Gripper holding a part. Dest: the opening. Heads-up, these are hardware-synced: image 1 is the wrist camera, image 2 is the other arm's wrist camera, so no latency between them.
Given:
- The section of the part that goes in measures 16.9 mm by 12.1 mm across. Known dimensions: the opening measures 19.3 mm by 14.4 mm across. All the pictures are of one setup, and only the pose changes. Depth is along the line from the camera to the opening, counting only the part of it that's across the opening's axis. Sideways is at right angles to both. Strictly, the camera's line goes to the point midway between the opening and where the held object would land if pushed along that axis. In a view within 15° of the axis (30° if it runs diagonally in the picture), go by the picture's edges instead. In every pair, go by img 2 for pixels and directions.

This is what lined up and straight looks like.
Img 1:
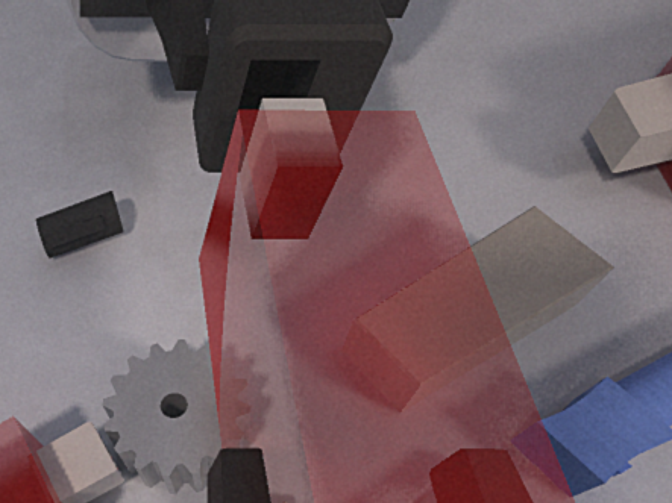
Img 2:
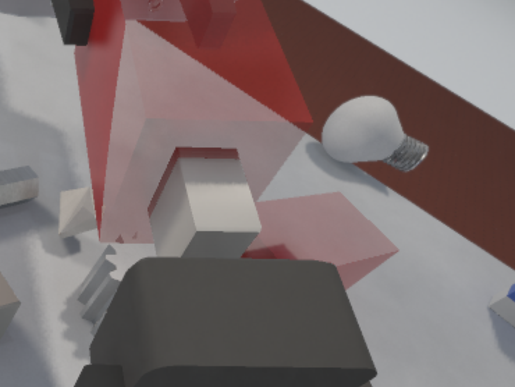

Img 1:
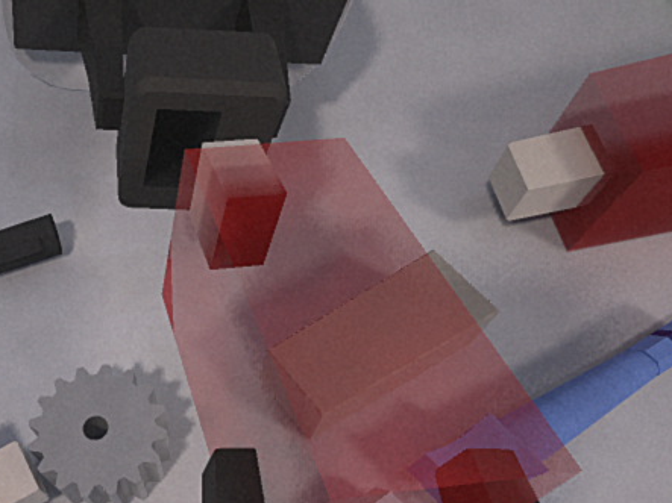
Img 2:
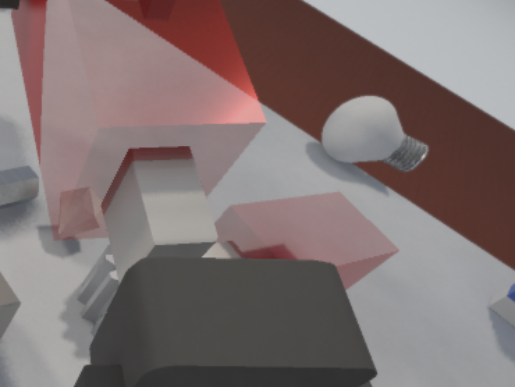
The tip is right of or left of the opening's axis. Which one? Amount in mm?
7.5 mm left
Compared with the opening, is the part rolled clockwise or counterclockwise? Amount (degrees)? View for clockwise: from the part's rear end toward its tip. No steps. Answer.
2.6° counterclockwise
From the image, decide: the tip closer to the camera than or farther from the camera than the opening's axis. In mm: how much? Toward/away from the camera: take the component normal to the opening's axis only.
4.2 mm closer
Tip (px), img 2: (166, 266)
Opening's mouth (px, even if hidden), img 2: (219, 303)
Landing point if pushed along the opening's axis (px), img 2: (173, 302)

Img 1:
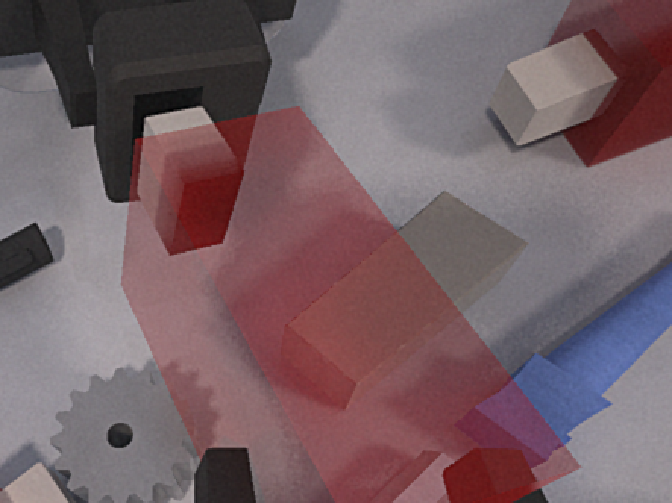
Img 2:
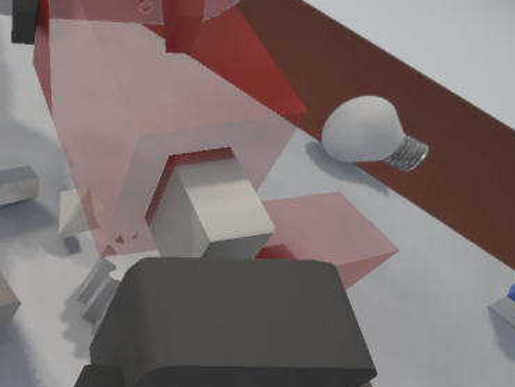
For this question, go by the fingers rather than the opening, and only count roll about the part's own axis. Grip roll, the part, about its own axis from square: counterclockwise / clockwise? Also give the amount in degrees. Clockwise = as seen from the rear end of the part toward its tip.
0.1° counterclockwise
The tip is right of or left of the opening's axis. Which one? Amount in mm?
2.1 mm right
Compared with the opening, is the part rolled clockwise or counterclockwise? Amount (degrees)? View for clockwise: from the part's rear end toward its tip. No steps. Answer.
2.8° clockwise
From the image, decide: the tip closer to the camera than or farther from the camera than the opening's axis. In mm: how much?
1.0 mm closer
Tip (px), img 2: (222, 265)
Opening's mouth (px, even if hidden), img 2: (219, 303)
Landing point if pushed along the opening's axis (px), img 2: (231, 298)

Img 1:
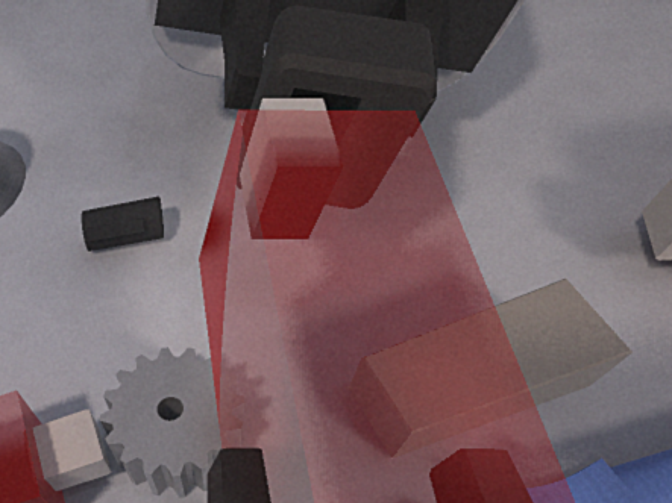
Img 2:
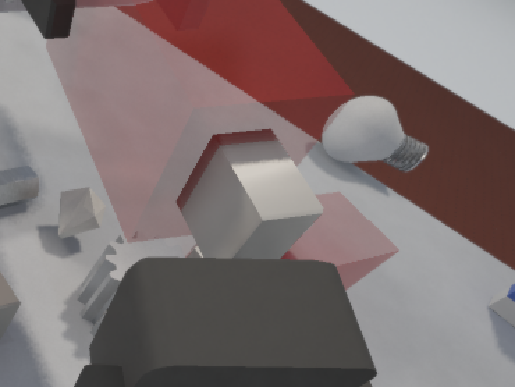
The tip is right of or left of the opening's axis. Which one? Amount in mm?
9.6 mm right
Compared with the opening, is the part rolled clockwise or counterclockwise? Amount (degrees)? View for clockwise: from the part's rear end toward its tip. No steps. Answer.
1.8° counterclockwise
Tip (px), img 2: (265, 247)
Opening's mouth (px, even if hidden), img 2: (219, 303)
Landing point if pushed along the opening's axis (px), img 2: (279, 289)

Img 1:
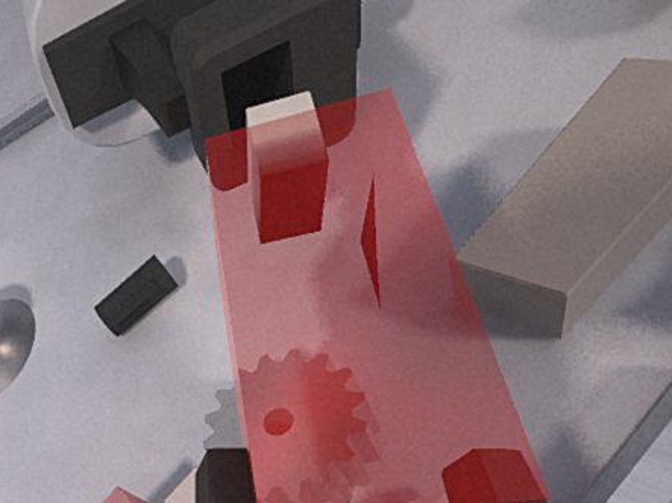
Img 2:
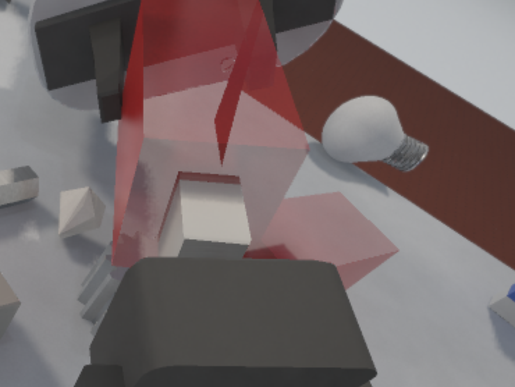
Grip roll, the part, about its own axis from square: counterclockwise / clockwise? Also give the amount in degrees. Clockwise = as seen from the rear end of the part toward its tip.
17.3° counterclockwise
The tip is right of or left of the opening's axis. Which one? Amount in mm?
1.7 mm left
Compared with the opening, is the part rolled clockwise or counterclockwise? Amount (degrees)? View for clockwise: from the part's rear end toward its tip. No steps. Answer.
4.2° clockwise
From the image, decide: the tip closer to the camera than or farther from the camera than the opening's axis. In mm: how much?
2.7 mm farther
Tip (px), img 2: (202, 273)
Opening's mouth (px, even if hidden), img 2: (219, 303)
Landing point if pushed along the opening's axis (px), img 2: (211, 313)

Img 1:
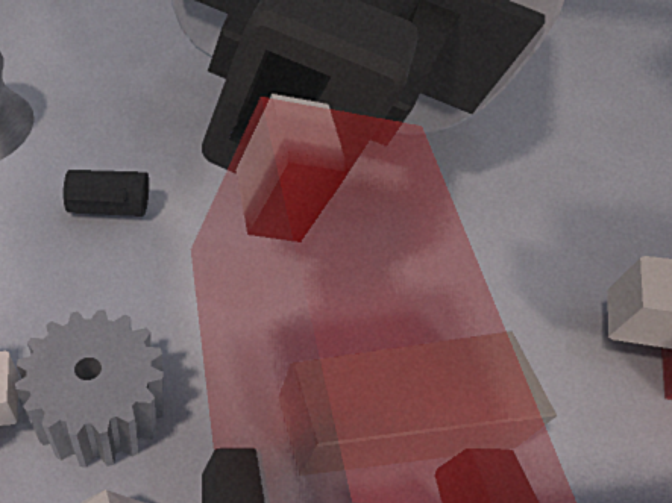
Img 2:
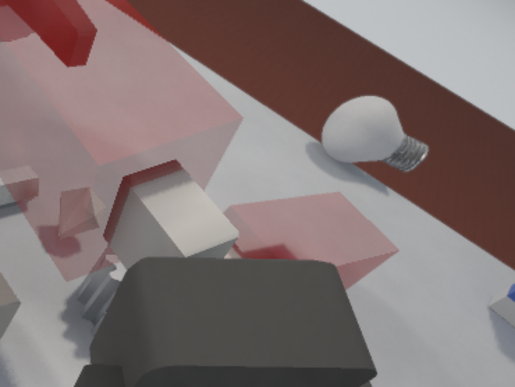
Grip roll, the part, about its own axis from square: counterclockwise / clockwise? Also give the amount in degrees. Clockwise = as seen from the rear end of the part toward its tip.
9.5° clockwise
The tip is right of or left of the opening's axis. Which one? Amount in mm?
3.0 mm left
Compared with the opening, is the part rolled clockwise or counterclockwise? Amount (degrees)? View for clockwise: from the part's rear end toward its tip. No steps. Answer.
1.2° clockwise
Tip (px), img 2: (194, 274)
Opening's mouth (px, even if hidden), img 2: (219, 303)
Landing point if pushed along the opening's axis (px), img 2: (202, 305)
